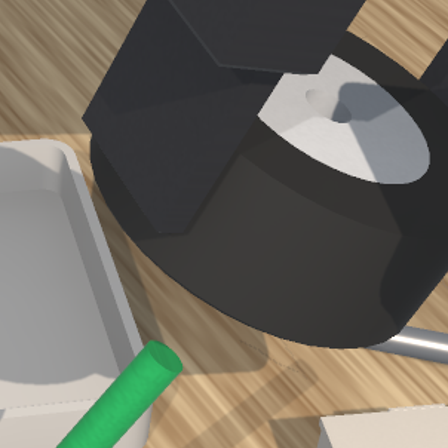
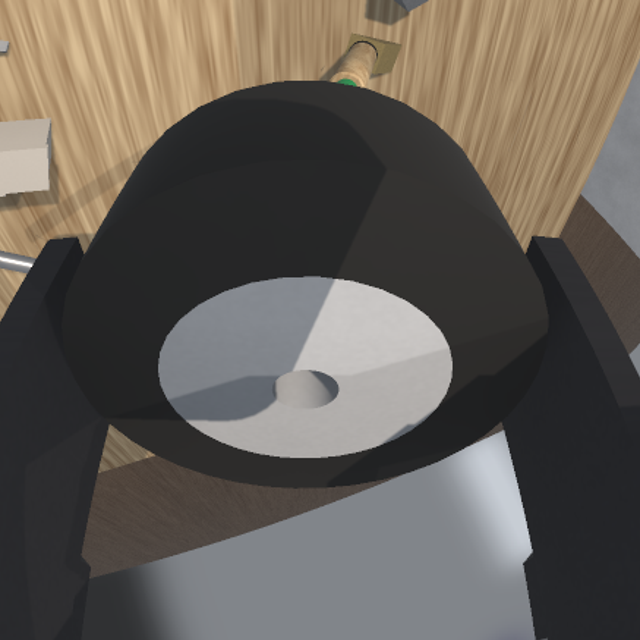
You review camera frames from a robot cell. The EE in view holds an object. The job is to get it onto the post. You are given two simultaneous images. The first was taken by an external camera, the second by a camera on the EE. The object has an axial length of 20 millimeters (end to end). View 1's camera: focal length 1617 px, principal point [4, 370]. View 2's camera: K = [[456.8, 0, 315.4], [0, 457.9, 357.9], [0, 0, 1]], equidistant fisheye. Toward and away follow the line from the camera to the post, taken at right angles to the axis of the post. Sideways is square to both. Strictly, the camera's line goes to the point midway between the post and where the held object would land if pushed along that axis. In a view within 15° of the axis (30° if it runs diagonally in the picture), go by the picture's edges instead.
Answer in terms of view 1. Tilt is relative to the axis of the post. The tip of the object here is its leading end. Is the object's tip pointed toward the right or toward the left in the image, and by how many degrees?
Toward the right, 6.6°
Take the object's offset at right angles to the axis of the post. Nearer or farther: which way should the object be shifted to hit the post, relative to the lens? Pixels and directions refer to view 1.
Farther
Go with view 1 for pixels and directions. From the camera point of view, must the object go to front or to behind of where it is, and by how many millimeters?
To behind, 2.6 mm
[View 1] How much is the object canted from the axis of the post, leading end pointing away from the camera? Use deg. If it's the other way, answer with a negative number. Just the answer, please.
+9.2
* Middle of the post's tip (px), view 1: [165, 356]
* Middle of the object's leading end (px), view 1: [252, 220]
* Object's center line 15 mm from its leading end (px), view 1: [309, 134]
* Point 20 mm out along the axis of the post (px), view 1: [252, 258]
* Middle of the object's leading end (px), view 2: [305, 265]
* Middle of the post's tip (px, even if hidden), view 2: [309, 168]
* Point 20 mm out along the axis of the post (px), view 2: [282, 232]
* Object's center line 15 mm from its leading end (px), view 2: [305, 354]
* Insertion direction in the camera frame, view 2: [0.18, -0.75, 0.63]
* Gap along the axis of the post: 25.0 mm
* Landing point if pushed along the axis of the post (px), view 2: [333, 178]
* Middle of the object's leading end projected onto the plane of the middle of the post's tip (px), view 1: [141, 346]
